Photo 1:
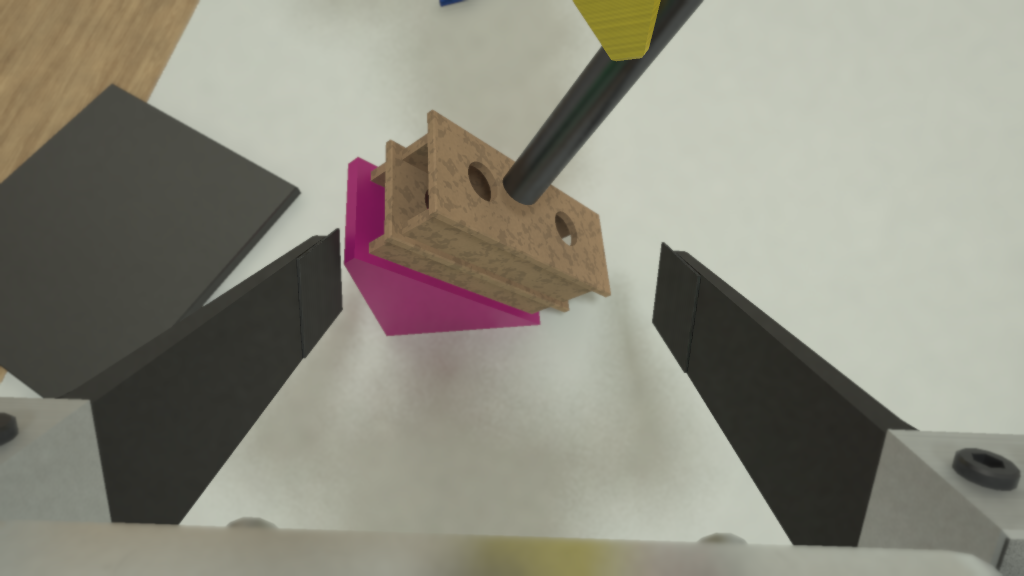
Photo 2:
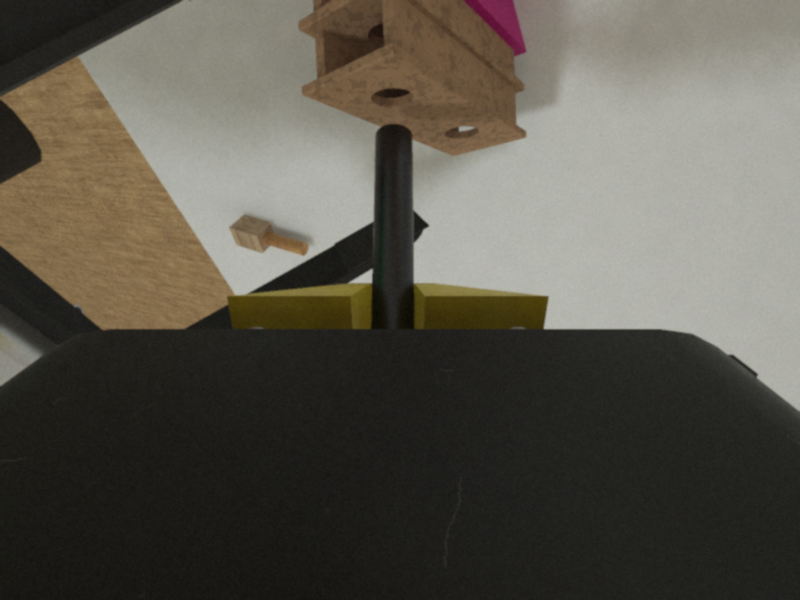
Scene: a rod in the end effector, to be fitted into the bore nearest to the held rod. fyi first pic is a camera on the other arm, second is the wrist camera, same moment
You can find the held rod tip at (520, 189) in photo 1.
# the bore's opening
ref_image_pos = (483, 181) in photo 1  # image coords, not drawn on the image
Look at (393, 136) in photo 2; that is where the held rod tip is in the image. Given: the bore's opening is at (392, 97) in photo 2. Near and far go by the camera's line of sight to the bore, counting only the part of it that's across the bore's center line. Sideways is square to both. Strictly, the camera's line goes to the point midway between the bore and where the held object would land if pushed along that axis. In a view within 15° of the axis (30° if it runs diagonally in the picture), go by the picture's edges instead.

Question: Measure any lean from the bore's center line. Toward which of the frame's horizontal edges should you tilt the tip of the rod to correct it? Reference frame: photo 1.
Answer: Toward the top edge
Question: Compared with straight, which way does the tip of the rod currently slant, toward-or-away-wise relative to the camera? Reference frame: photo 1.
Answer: Away from the camera
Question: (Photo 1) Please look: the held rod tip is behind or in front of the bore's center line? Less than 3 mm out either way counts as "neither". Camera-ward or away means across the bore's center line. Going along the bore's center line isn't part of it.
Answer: neither
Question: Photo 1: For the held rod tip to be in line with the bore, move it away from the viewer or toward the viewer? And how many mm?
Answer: 1 mm toward
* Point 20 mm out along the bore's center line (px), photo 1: (544, 146)
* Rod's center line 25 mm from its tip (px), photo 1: (577, 116)
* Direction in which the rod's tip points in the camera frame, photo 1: [-0.50, 0.54, 0.68]
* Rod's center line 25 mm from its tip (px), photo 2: (393, 217)
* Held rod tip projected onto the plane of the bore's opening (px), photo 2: (392, 107)
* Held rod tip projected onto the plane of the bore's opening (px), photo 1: (497, 201)
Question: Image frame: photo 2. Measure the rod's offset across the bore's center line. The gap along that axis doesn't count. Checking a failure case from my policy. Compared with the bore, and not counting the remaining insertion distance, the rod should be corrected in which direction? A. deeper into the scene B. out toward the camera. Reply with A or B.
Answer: B
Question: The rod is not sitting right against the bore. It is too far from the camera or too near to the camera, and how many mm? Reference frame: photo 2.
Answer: Too far from the camera, by 6 mm.
